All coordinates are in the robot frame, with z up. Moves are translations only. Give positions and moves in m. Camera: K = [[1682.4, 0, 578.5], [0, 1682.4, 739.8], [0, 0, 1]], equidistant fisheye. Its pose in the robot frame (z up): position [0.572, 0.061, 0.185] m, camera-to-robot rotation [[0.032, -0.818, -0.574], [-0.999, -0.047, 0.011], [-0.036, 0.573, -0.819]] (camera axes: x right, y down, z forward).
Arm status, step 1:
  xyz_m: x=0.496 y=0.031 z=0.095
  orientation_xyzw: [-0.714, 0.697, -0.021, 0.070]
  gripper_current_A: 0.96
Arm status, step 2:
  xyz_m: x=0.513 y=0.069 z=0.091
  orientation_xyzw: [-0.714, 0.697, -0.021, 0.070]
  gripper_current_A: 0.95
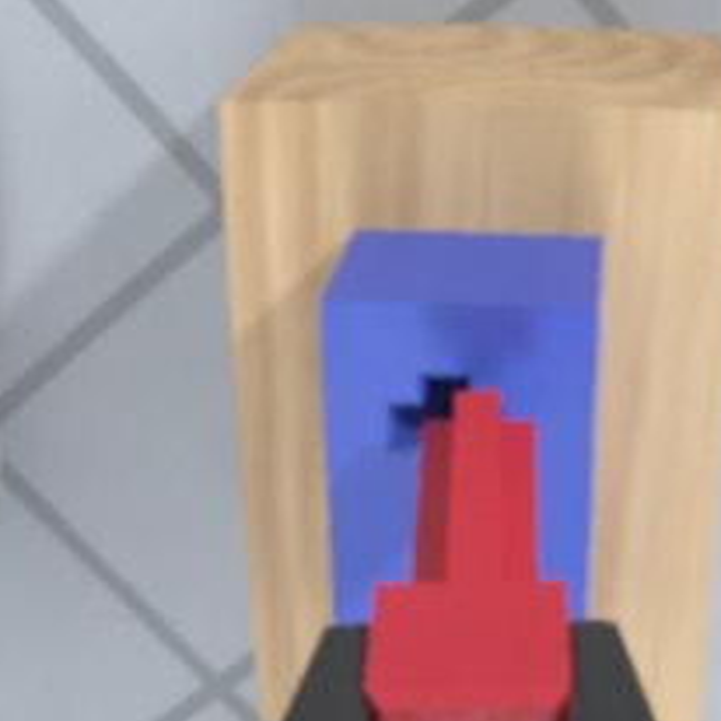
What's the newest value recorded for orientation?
[-0.714, 0.697, -0.021, 0.070]
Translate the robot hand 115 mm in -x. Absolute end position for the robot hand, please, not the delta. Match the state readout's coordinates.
x=0.398 y=0.069 z=0.091
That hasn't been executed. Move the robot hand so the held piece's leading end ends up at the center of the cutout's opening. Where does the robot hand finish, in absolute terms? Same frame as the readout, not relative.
x=0.511 y=0.072 z=0.086
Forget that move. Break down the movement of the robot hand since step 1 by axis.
x=0.017 y=0.038 z=-0.004
